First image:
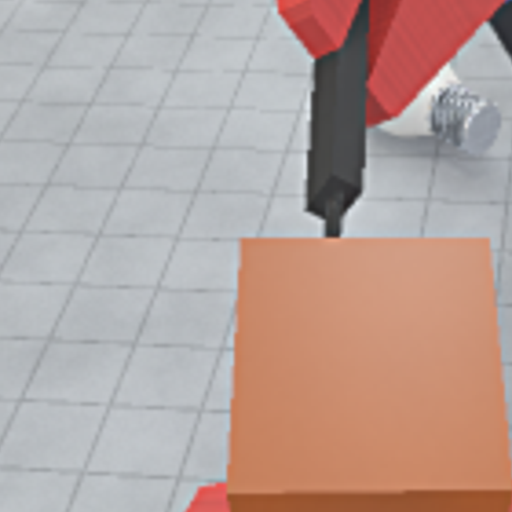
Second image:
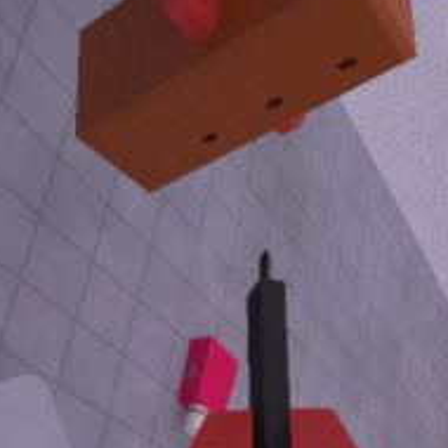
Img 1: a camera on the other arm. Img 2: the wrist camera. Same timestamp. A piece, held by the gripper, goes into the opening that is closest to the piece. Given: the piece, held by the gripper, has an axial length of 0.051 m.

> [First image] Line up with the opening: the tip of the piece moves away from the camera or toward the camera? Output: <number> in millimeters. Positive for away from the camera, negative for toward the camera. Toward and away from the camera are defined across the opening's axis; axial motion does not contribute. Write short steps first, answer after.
The first image: tip at (332, 242), opening at (335, 418)
The second image: tip at (264, 255), opening at (273, 104)
Let g be the gap along the axis, d the offset away from the first image's camera, and s the offset to the right in the first image
s ≈ -0.4 mm
In the first image it looks 20.5 mm out along the axis: 0.78 g - 0.63 d = 20.5
In the second image it looks 22.9 mm out along the axis: 0.73 g + 0.39 d - 0.56 s = 22.9
Solving: g = 29.2 mm, d = 3.6 mm
Final answer: -3.6
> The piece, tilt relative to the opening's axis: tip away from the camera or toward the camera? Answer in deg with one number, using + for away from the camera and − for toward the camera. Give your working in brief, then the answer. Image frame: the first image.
Tip at (332, 242)
30 mm back along its center line: (339, 74)
If it were straight, that would be at (332, 78)
The difference has a component of 4.0 px toward the camera
At about 6.94 px/mm, that's 4.0 / 6.94 = 0.6 mm
Its tail end leans asin(0.6 / 30) = 1° that way, so its tip points away from the camera
Final answer: 1
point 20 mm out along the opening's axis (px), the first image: (335, 276)
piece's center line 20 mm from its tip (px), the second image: (267, 359)
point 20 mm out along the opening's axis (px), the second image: (277, 199)
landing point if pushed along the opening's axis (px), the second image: (259, 114)
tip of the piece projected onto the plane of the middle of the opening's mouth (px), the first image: (332, 440)
